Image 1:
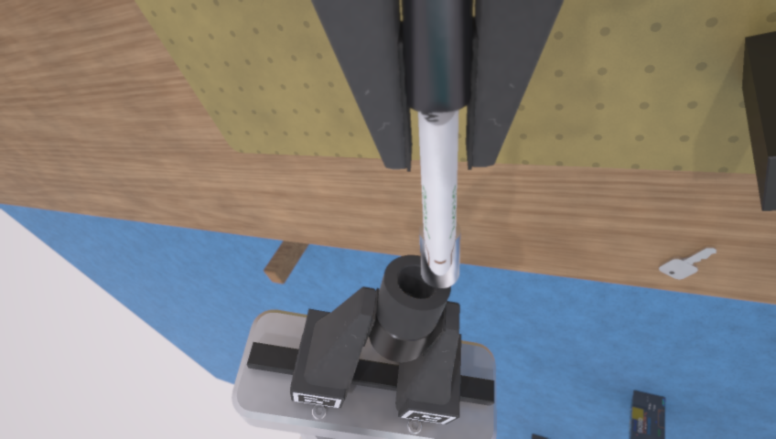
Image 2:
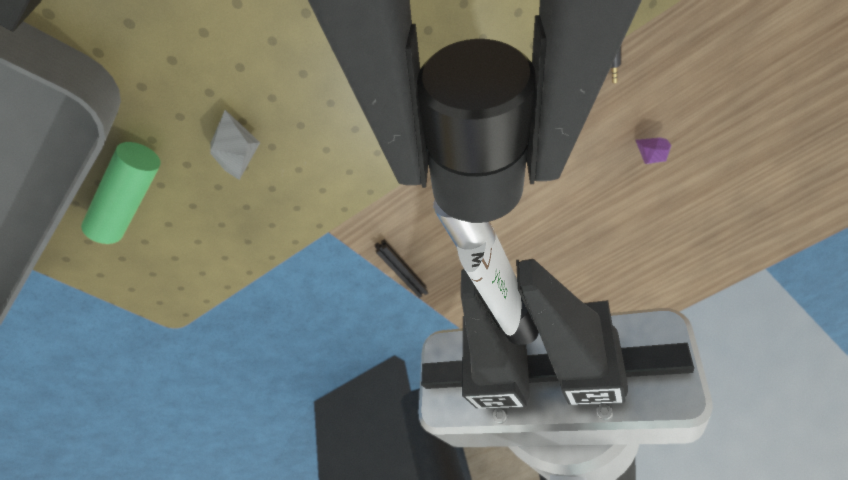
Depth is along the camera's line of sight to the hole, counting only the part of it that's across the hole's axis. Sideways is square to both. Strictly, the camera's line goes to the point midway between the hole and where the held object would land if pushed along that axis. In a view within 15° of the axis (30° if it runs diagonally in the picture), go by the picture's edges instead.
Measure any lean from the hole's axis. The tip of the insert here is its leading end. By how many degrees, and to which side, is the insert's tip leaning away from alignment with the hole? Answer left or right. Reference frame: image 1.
14 degrees, right
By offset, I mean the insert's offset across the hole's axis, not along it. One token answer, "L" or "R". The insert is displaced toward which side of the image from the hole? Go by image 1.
R
